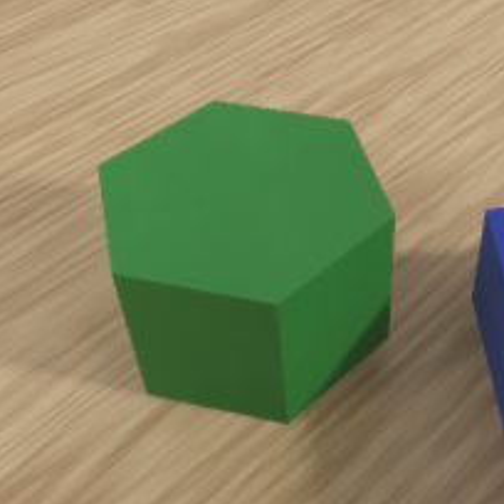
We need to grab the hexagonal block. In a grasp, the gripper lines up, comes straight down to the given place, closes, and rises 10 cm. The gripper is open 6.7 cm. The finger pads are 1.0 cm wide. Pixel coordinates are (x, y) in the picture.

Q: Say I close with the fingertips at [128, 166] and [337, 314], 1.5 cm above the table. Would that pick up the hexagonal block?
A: No.
